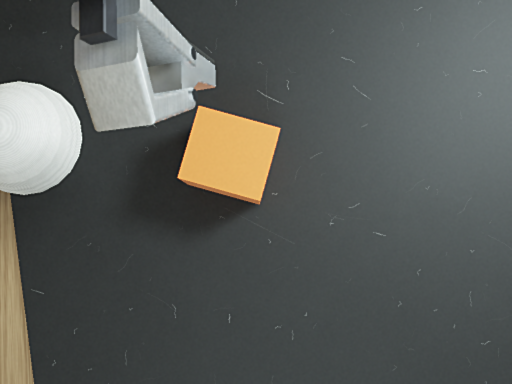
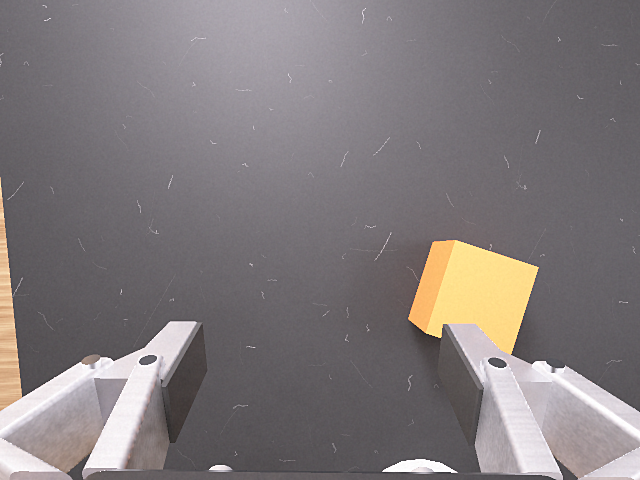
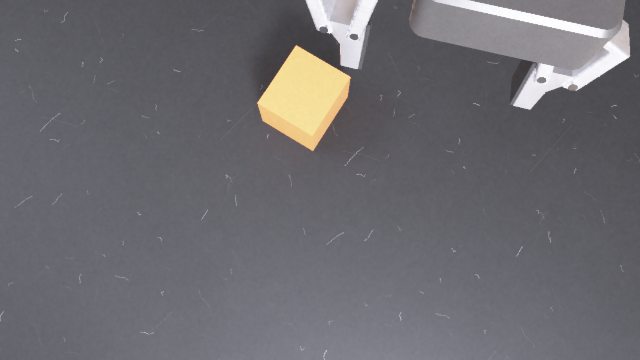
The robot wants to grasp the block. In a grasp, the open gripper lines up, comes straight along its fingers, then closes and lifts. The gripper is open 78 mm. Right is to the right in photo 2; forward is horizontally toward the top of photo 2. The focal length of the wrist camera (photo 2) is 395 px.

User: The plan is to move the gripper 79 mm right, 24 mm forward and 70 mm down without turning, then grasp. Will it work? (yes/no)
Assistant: yes

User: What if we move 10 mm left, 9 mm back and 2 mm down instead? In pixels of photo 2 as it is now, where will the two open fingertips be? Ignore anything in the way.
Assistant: (175, 372) and (407, 374)

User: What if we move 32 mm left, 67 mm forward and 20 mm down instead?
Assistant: (140, 160) and (341, 160)

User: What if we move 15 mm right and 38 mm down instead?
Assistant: (265, 325) and (448, 326)

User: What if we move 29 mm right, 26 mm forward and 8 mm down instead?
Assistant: (293, 267) and (514, 268)

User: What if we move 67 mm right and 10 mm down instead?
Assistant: (400, 340) and (620, 341)

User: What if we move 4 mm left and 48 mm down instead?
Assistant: (228, 321) and (400, 322)
